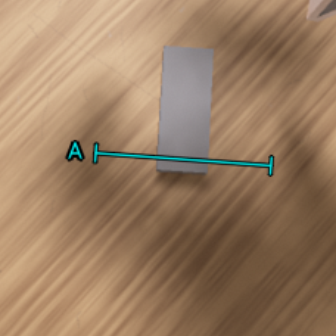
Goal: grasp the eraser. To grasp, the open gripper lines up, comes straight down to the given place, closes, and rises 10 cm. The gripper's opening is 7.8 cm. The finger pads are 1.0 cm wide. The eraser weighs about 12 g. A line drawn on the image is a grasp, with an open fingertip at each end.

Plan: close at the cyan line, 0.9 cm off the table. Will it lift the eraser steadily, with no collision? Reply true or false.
true
